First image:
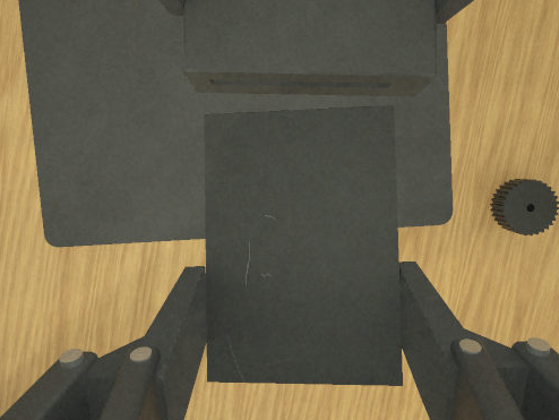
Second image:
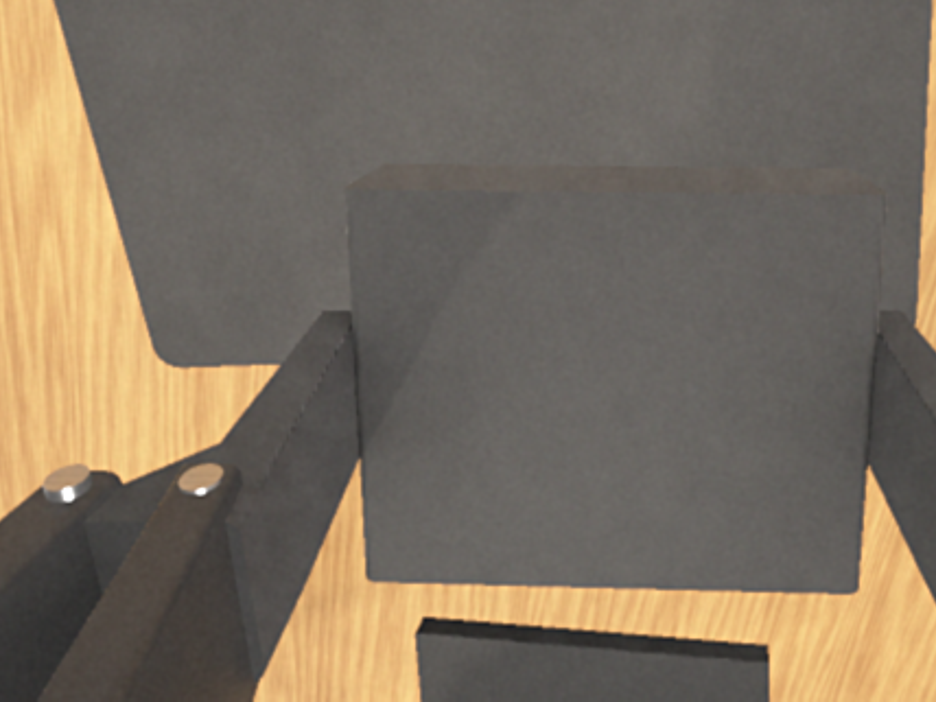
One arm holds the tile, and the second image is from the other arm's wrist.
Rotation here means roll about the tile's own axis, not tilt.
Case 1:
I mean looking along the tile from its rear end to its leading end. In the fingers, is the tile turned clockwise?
no
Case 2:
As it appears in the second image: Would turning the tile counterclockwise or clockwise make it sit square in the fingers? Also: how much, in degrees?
counterclockwise, 7 deg
